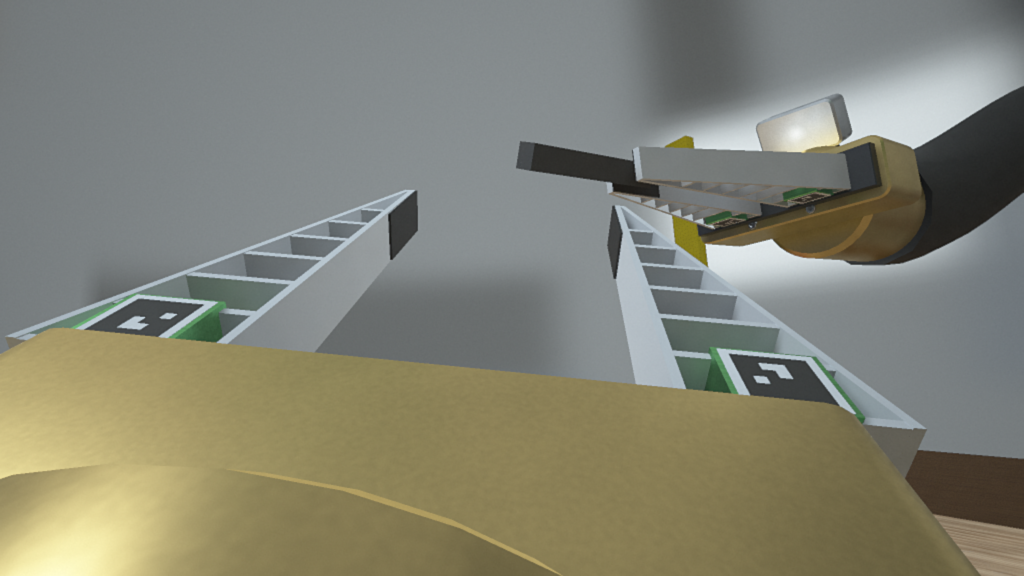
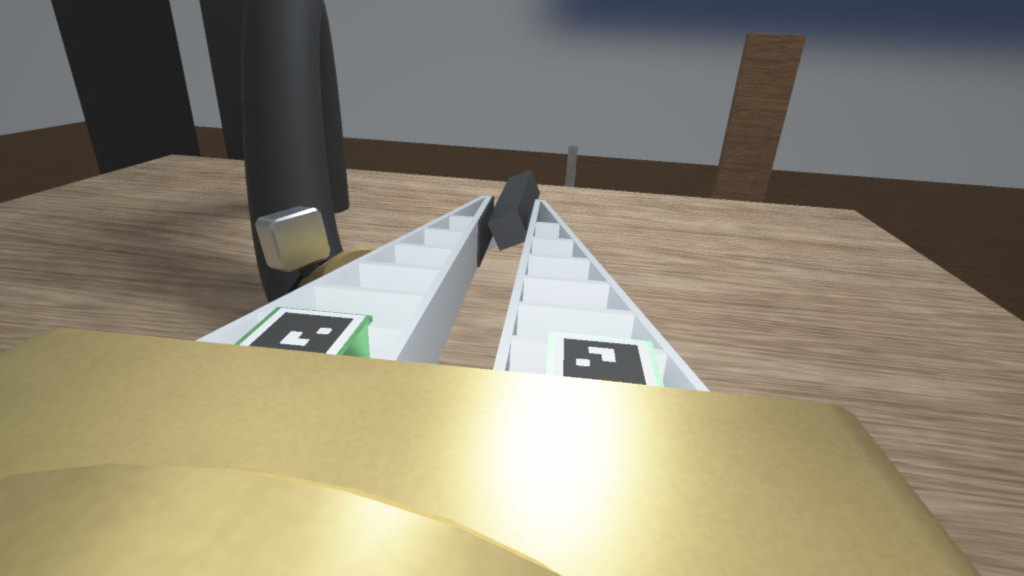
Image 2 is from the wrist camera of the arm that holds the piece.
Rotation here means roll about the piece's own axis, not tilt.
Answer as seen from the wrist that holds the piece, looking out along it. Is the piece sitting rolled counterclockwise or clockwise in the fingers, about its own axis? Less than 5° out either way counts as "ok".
Counterclockwise
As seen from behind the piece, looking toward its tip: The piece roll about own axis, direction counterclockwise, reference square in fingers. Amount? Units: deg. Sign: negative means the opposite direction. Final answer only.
25
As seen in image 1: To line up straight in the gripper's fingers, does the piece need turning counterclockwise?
Yes
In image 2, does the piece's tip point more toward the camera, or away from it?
Away
